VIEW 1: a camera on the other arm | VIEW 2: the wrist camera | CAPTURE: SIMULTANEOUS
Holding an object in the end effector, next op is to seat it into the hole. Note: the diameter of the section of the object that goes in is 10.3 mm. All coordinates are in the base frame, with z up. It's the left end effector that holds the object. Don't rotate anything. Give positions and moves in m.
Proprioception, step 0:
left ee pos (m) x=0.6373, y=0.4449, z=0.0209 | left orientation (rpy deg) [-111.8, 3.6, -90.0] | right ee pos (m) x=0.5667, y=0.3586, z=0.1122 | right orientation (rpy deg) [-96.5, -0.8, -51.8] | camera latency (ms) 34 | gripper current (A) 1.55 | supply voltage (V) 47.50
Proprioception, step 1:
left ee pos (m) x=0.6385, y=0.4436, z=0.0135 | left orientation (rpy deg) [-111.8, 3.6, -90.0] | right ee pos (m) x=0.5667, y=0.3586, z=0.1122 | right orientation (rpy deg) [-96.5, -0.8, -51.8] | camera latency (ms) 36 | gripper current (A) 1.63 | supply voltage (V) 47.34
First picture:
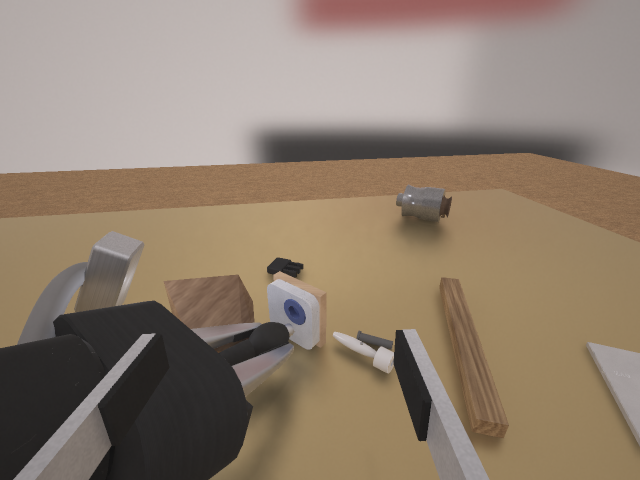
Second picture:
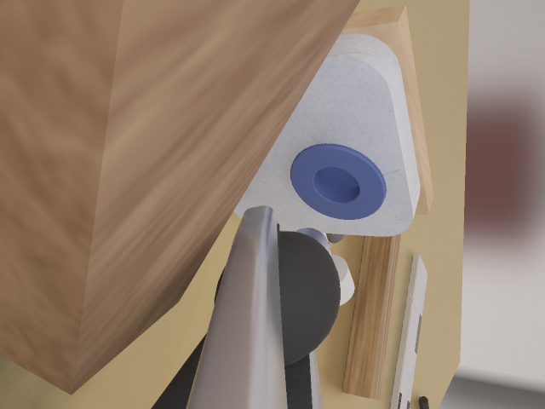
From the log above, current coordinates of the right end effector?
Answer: x=0.5667, y=0.3586, z=0.1122
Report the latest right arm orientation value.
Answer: [-96.5, -0.8, -51.8]
